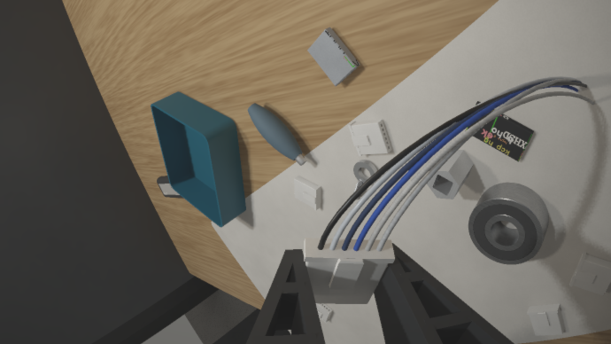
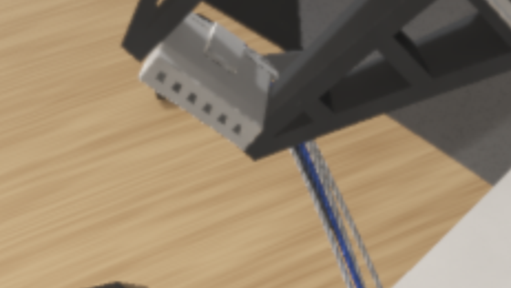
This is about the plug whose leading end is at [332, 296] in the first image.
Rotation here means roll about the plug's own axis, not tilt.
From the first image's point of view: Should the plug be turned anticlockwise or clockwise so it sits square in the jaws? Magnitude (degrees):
Anticlockwise, 6.9 deg
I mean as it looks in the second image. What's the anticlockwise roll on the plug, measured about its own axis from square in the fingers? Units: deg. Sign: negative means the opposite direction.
6.9
